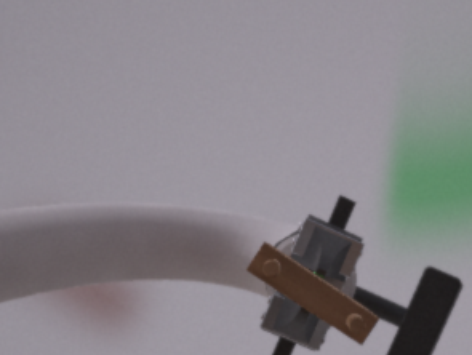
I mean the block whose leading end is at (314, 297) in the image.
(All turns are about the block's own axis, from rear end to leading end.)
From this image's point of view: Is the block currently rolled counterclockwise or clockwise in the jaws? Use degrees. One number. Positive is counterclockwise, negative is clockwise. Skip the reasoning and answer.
-10
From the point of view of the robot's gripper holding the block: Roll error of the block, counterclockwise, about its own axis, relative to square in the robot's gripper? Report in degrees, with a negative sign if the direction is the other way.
10
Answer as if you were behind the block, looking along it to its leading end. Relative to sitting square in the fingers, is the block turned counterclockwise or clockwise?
Counterclockwise
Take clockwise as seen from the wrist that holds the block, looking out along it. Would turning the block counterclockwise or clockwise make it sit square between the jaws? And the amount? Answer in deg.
Clockwise, 10 deg
